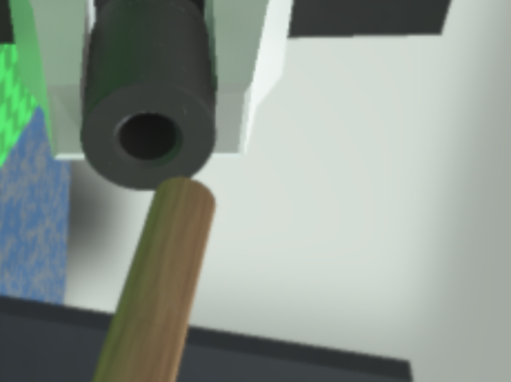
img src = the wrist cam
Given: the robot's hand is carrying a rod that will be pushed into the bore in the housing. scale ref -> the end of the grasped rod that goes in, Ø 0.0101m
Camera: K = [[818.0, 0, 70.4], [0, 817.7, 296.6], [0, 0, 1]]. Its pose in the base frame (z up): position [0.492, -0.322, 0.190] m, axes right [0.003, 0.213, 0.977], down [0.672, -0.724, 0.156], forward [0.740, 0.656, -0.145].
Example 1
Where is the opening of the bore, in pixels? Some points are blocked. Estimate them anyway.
[147, 140]

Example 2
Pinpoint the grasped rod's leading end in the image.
[184, 203]

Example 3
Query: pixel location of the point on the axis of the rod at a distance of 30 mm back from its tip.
[145, 339]

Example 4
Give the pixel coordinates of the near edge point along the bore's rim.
[147, 116]

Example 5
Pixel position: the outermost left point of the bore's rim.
[118, 141]

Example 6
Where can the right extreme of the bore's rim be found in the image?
[177, 139]

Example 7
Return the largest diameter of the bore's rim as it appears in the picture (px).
59 px

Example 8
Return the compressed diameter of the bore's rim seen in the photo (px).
47 px

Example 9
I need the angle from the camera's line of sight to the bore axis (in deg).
36.8 degrees

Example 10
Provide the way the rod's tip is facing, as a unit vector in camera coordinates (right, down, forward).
[0.27, -0.68, 0.68]

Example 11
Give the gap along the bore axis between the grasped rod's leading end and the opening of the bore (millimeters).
27.1 mm

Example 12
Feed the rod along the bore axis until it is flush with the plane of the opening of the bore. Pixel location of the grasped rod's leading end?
[180, 103]

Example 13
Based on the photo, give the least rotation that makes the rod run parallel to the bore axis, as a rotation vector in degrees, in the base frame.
[-11, 0, 2]

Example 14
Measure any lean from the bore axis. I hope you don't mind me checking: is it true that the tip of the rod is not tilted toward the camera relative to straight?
Yes

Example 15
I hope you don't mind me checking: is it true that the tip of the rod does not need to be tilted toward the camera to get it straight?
No

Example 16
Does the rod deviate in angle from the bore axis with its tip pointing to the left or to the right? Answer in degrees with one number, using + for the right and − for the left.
+11.2

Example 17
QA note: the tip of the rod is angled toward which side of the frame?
Right

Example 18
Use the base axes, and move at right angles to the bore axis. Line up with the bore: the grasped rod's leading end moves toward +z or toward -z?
-z

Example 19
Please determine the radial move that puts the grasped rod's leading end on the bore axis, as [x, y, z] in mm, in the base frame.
[8.4, -0.8, -5.3]

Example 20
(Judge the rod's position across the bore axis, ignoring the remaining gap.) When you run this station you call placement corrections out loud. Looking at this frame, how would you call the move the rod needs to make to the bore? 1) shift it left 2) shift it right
1

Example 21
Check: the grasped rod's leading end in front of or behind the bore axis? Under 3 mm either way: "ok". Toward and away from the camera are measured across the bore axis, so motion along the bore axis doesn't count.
in front

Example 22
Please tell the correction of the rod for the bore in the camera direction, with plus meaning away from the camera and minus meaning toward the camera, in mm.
+7.9 mm

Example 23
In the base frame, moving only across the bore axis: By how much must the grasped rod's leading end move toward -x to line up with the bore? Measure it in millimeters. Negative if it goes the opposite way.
-8.4
